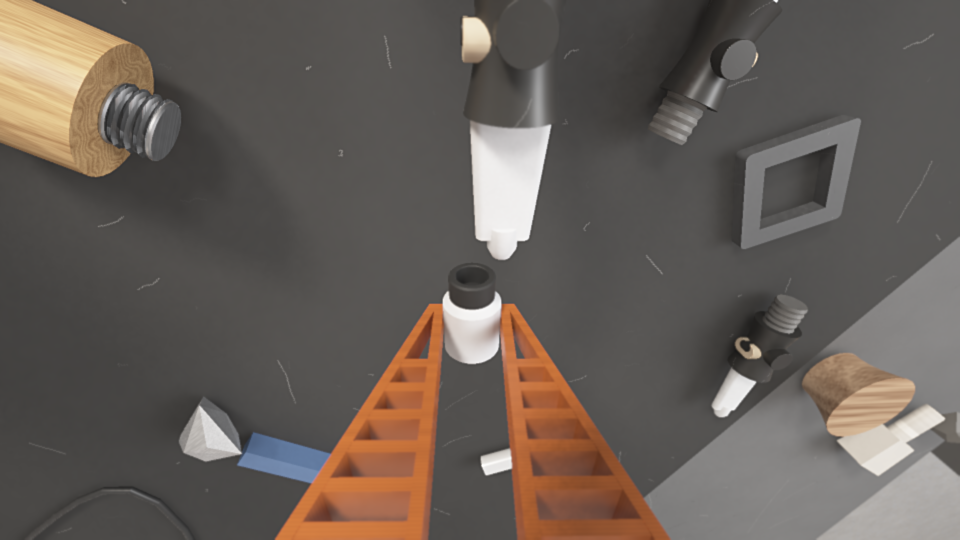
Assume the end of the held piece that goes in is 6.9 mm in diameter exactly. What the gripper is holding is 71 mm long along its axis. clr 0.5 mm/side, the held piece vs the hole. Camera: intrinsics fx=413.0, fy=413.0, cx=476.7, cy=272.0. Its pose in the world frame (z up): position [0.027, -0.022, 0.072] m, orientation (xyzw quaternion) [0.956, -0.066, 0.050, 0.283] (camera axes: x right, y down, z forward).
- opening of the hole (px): (472, 275)
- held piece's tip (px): (500, 254)
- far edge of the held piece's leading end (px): (500, 249)
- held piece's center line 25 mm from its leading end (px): (508, 151)
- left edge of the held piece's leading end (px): (491, 254)
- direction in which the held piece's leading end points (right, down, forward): [-0.03, 0.81, 0.59]
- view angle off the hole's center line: 55°
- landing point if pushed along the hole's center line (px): (500, 266)
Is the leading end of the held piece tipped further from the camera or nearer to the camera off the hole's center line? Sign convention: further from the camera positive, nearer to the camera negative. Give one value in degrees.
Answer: +1
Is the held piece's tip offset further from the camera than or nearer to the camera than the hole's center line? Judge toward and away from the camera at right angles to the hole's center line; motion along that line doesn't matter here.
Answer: further
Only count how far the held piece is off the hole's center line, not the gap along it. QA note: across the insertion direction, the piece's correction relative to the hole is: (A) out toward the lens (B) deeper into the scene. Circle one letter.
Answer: A
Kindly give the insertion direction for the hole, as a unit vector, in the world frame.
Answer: [-0.11, -0.99, -0.04]
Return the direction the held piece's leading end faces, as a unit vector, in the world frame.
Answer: [-0.12, -0.99, -0.06]
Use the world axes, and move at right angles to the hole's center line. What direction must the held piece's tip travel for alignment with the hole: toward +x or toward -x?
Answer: -x
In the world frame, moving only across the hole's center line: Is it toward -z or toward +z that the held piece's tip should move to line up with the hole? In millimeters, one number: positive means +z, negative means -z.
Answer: +3.0
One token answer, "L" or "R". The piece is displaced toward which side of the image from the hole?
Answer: R
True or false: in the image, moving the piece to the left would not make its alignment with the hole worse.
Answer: True
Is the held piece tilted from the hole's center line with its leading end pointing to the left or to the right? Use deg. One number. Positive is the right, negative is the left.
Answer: -1
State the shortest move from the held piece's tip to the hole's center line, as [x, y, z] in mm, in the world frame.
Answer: [-7.3, 0.6, 3.0]
